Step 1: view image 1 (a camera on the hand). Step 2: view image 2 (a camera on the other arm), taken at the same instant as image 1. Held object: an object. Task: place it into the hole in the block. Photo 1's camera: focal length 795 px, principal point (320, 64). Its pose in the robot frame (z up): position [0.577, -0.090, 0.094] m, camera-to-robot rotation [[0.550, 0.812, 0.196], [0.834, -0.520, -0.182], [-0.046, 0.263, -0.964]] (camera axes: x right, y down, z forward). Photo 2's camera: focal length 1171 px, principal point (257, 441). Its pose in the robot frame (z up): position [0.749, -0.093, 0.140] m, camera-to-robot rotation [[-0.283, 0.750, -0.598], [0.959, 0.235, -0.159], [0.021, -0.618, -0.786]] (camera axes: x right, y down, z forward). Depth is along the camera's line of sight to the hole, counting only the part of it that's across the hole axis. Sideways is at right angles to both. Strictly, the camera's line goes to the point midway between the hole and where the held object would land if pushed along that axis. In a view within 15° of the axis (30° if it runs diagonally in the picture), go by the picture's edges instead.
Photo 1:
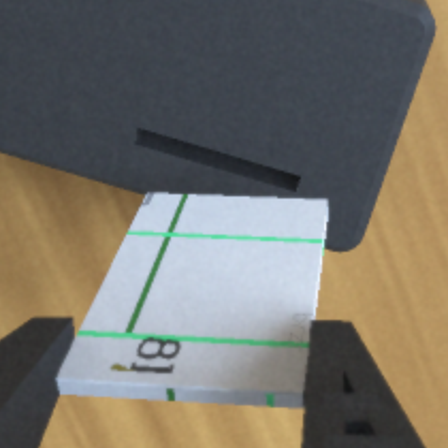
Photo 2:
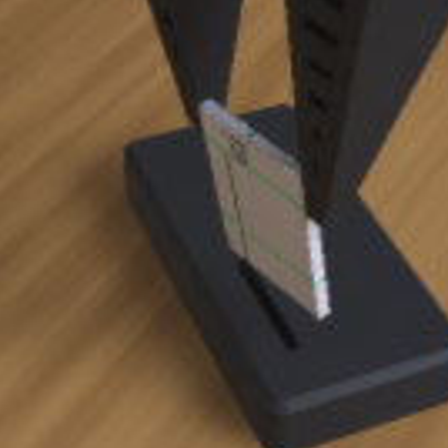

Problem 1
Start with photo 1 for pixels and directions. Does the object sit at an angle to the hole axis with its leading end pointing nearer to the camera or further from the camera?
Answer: Nearer
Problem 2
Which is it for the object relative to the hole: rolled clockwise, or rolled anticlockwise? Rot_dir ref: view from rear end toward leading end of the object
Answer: Anticlockwise
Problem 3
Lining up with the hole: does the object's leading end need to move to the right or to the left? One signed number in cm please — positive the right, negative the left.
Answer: -0.47
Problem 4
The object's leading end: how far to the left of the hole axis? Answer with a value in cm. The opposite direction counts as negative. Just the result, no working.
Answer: -0.47
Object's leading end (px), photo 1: (237, 202)
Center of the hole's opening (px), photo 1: (217, 160)
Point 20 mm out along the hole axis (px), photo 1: (188, 223)
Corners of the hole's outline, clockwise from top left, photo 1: (137, 127), (301, 176), (296, 192), (133, 143)
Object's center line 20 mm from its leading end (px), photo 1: (205, 307)
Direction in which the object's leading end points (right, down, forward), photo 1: [0.08, -0.42, 0.90]
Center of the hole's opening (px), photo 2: (266, 303)
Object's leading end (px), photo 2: (277, 278)
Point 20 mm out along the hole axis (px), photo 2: (270, 218)
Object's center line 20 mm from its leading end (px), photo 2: (263, 195)
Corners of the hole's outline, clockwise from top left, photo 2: (234, 261), (247, 258), (301, 347), (288, 351)
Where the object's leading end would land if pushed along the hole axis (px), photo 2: (275, 320)
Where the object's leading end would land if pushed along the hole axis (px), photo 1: (247, 171)
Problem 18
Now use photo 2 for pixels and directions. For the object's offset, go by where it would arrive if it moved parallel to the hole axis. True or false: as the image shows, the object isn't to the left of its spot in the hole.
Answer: True
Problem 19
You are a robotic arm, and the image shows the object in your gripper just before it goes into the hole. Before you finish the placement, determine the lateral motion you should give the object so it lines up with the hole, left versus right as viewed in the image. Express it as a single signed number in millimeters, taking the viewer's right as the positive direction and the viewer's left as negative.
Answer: -1.7 mm
